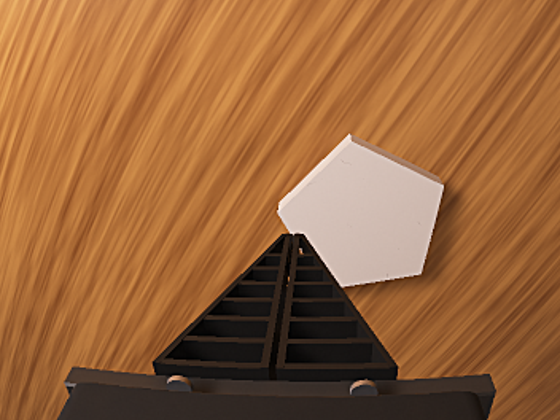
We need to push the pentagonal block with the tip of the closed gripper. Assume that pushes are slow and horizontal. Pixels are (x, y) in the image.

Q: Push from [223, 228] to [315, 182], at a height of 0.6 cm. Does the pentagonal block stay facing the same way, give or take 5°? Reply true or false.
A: false
